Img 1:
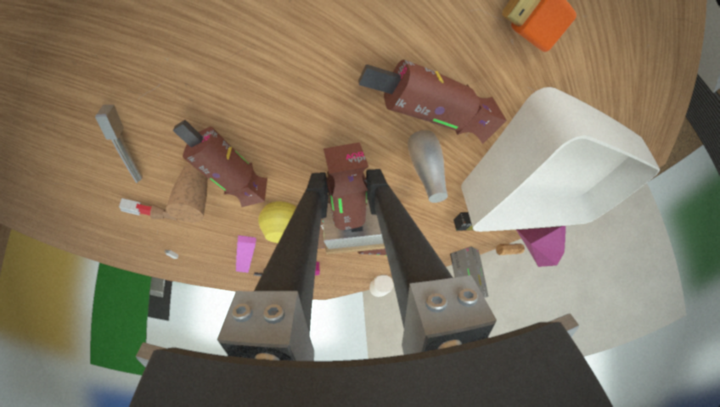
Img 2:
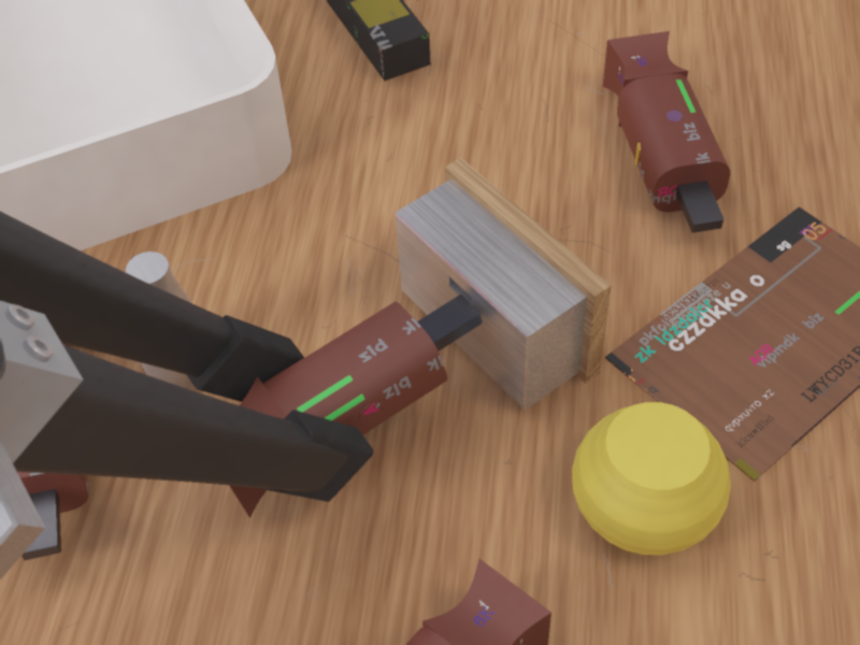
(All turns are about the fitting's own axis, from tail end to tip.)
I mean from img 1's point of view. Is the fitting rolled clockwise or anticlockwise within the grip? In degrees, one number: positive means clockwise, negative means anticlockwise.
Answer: -9
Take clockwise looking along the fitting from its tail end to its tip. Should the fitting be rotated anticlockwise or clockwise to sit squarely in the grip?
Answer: clockwise
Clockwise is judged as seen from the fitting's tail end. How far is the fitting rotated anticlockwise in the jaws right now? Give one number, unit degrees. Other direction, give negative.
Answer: +9
